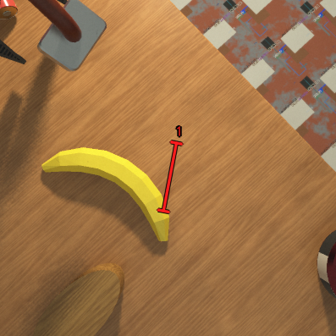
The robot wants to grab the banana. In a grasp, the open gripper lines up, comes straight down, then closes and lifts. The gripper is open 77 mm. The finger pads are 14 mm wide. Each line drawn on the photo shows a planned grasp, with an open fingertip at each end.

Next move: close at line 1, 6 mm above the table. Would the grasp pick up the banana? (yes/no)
no
